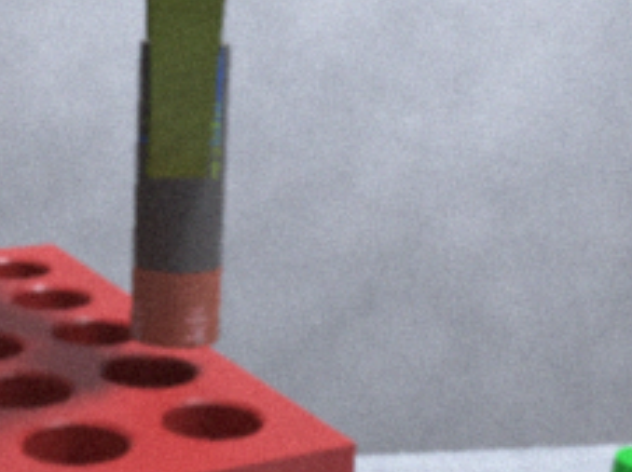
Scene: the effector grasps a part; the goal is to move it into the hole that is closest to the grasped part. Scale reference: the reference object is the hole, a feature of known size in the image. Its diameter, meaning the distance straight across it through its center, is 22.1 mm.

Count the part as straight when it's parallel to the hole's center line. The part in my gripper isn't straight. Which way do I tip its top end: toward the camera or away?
Toward the camera.
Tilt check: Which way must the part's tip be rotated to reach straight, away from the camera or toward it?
The tip must be rotated 3° away from the camera.
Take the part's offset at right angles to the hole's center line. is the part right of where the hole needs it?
yes
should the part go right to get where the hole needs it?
no
